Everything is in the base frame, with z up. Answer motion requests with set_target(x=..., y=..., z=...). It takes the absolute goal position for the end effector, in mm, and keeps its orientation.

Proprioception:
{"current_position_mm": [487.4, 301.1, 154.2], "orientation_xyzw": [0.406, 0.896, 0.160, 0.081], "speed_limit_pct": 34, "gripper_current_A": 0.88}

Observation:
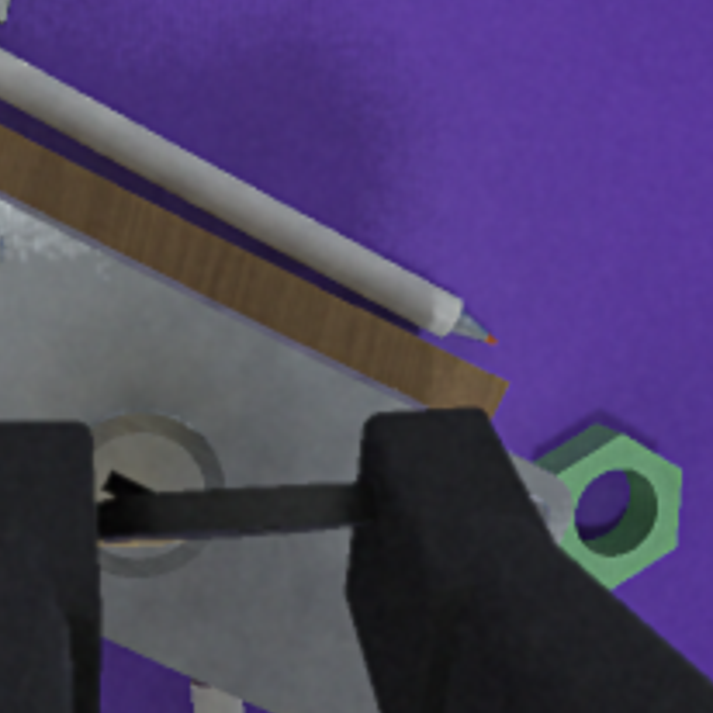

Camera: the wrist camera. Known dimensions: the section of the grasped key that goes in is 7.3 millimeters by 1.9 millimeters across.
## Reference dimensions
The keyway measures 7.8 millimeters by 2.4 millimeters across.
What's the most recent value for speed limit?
34%
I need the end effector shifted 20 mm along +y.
set_target(x=487.4, y=321.1, z=154.2)
